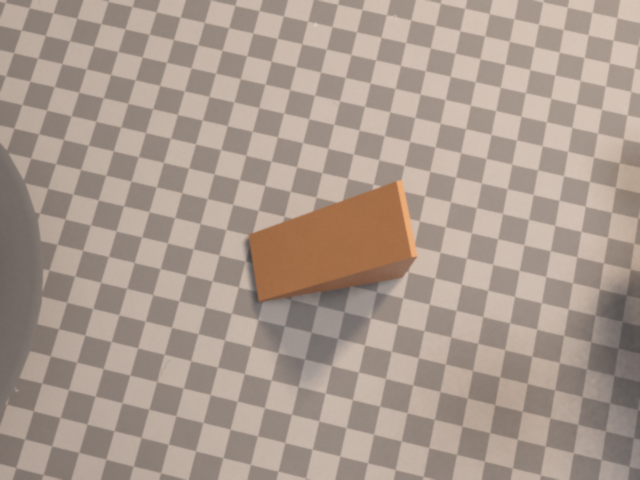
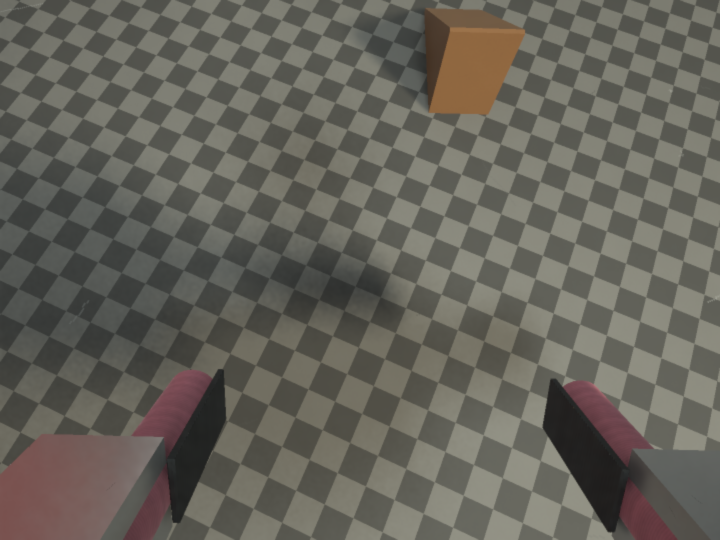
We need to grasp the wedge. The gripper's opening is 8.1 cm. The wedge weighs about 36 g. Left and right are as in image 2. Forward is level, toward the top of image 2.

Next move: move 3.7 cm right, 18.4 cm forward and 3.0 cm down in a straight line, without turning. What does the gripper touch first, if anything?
Nothing
